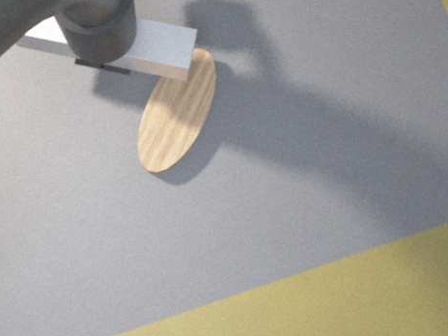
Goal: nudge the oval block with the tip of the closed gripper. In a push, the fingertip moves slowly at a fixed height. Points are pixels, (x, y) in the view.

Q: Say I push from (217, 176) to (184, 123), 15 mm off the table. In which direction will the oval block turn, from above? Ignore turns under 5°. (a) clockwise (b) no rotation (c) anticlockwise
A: b
